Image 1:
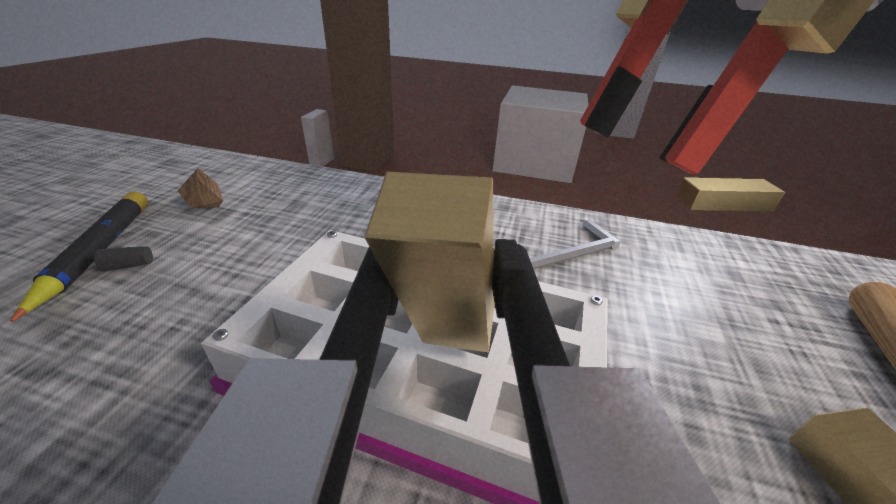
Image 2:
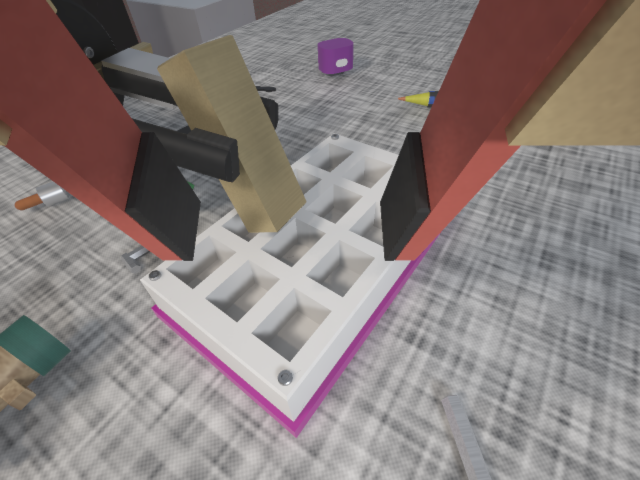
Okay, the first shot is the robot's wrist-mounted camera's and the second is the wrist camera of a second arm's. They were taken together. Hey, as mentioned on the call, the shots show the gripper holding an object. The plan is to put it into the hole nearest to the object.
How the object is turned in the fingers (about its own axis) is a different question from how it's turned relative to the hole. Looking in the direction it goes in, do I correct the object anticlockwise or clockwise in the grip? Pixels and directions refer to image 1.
anticlockwise
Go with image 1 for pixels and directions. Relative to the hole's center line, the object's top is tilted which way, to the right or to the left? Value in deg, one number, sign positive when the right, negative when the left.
-6.4
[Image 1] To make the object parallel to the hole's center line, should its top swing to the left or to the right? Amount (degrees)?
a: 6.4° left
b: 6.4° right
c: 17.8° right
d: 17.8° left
b
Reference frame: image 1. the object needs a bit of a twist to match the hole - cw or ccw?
cw
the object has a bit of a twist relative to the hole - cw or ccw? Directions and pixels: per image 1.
ccw
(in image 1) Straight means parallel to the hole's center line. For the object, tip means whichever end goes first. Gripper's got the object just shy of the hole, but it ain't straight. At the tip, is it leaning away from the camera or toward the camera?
Away
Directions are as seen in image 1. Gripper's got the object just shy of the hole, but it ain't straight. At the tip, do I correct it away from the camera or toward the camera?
Toward
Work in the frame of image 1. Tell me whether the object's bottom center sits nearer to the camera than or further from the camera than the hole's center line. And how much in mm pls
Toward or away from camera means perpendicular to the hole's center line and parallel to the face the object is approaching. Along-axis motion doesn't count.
Nearer, 8 mm
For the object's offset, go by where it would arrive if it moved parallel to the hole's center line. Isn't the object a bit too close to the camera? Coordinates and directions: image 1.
Yes
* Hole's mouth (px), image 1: [462, 330]
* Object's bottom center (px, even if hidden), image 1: [459, 324]
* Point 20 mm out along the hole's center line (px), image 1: [466, 297]
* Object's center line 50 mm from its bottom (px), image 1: [444, 266]
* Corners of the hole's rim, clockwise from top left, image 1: [441, 307], [498, 323], [487, 358], [424, 339]
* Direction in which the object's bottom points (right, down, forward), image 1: [0.11, 0.51, 0.85]
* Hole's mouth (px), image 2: [293, 241]
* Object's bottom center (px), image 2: [278, 218]
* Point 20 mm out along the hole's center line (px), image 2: [289, 211]
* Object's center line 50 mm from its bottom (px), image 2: [230, 121]
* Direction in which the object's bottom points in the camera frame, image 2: [0.37, 0.81, 0.45]
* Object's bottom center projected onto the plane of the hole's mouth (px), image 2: [281, 234]
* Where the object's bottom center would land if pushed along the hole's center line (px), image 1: [457, 344]
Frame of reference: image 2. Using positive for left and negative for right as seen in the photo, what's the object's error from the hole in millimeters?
+6 mm
